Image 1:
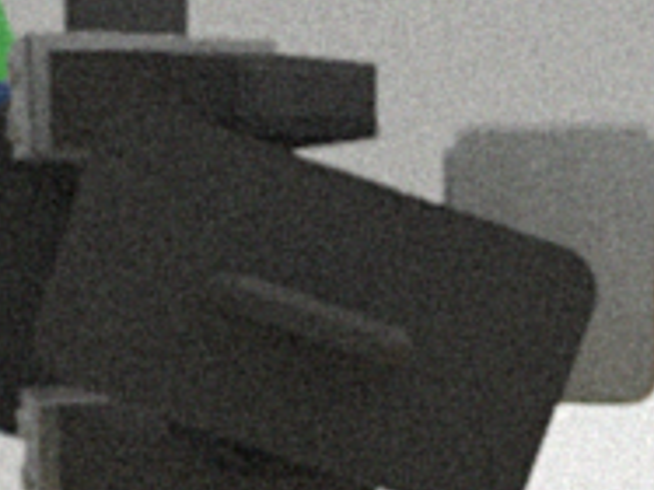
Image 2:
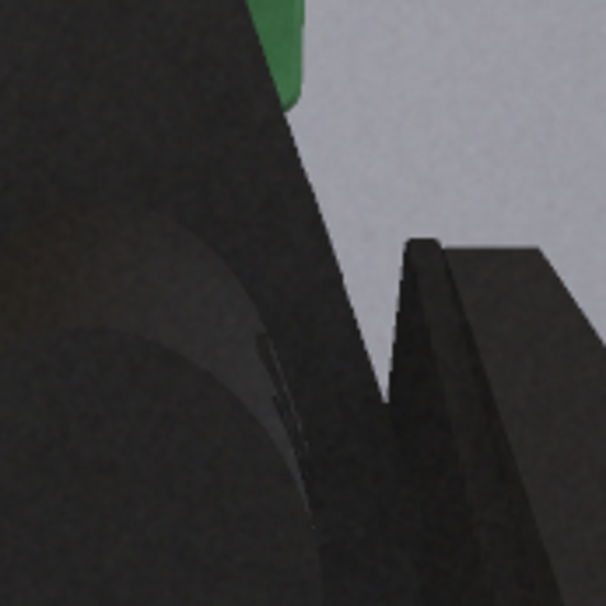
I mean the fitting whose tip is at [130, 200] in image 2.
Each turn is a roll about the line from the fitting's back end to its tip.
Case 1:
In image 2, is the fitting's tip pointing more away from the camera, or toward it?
Away
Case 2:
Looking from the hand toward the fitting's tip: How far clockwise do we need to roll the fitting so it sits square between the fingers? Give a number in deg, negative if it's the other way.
19
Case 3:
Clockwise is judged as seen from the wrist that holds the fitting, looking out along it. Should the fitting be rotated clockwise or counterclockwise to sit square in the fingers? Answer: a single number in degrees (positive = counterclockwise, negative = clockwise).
-19
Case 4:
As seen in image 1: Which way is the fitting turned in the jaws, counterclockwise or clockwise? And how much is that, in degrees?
19 degrees clockwise
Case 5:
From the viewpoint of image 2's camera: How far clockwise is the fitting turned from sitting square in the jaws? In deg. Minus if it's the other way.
-19
